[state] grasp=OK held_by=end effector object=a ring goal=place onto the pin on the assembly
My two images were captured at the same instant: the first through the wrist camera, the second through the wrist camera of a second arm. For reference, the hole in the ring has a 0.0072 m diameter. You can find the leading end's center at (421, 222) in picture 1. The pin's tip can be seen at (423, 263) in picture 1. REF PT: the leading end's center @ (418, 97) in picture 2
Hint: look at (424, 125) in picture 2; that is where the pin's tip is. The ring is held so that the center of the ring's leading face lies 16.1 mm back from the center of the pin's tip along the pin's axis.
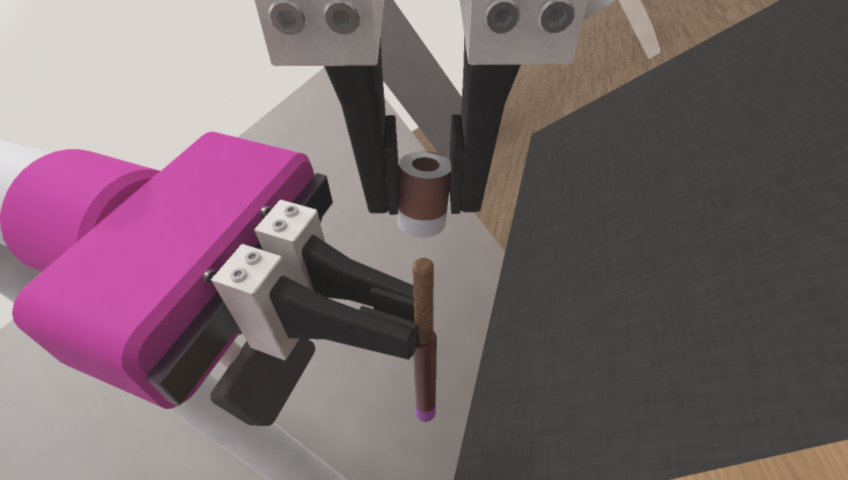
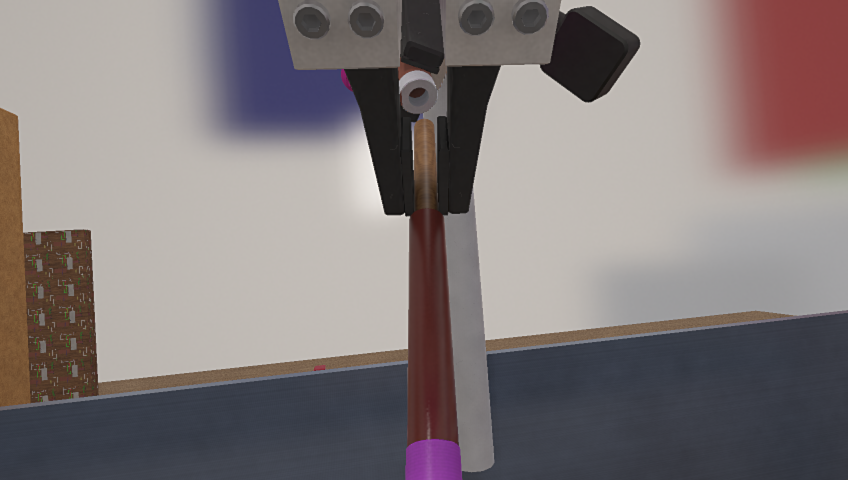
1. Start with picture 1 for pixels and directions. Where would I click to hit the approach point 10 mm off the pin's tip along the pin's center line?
(422, 242)

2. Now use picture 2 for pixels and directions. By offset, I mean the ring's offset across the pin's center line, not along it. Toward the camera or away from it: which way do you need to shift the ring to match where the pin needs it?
Away

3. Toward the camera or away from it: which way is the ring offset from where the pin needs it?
Toward

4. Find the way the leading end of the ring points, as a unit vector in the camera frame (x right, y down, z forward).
[0.20, 0.70, -0.68]

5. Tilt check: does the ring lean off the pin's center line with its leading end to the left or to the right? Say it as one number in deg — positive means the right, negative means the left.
+10.1

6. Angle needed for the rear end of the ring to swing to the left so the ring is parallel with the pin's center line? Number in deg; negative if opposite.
-10.1

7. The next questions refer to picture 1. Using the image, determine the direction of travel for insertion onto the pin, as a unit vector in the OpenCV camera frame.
[0.00, 0.67, 0.74]

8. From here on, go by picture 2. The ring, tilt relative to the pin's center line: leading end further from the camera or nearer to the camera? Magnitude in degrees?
0.6° nearer

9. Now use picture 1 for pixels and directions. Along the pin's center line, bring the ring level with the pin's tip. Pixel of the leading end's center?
(422, 259)

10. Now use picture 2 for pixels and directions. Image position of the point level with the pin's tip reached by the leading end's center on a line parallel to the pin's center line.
(419, 123)

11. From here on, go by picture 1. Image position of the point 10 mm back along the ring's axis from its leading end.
(423, 193)

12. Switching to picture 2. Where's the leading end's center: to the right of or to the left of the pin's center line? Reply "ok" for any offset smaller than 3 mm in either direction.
ok

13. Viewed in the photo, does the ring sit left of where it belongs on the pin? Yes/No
Yes

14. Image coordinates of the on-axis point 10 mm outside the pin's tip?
(423, 109)

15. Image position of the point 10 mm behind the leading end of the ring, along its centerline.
(413, 82)

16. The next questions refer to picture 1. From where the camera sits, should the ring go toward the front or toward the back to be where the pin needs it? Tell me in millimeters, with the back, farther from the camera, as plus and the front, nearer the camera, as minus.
-1.8 mm

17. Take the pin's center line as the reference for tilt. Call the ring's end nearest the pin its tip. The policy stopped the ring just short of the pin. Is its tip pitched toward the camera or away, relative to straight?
Its tip is pitched toward the camera.
